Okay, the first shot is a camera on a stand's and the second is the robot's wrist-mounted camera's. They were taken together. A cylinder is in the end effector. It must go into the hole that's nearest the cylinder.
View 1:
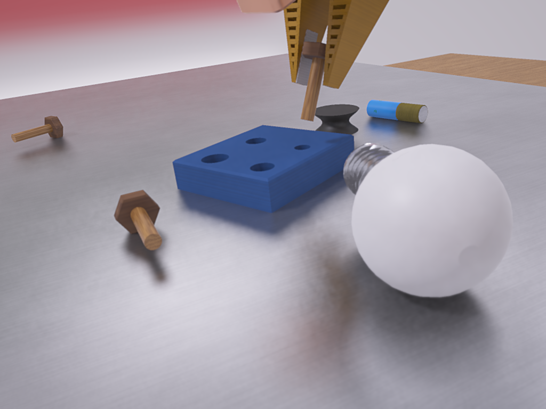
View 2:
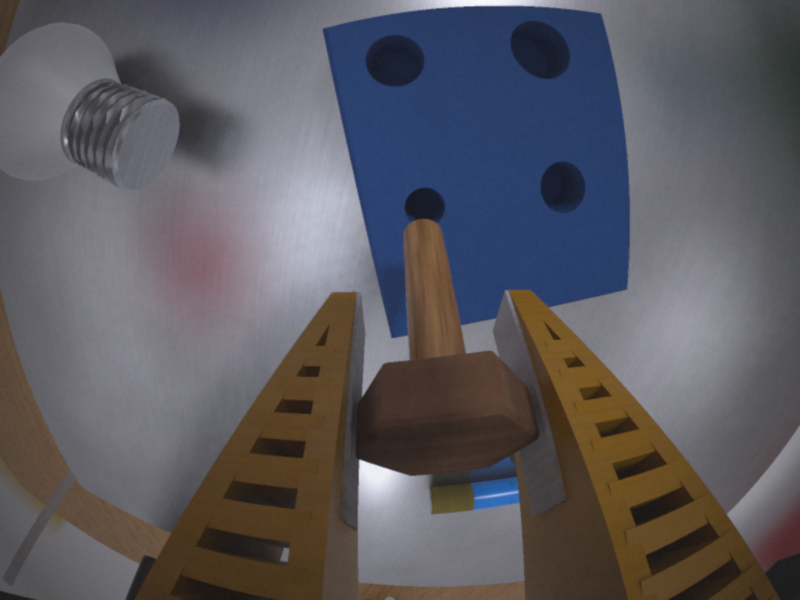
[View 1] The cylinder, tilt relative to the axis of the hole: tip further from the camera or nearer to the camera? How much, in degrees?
nearer, 15°

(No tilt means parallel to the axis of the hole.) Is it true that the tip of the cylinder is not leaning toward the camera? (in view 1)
No

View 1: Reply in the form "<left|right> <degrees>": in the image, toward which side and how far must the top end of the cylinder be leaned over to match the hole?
left 16

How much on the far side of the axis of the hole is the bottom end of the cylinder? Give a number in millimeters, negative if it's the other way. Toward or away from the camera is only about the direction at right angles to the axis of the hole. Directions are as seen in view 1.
1.0

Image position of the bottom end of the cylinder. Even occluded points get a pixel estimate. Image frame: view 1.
[306, 120]

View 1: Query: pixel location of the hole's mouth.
[302, 147]

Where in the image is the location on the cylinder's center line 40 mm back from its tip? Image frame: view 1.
[321, 51]

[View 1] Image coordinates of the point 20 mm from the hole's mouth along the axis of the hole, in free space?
[299, 114]

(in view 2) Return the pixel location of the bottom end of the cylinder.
[422, 235]

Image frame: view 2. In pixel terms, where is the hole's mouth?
[424, 207]

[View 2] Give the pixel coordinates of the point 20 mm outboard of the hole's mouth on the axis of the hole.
[435, 221]

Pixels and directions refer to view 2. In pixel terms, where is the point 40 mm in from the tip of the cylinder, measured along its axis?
[445, 430]

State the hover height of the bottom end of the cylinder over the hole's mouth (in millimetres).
16.0 mm

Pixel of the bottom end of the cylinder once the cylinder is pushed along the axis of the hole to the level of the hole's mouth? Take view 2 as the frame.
[417, 221]

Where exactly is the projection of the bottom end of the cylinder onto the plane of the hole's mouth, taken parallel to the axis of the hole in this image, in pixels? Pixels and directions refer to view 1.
[308, 146]
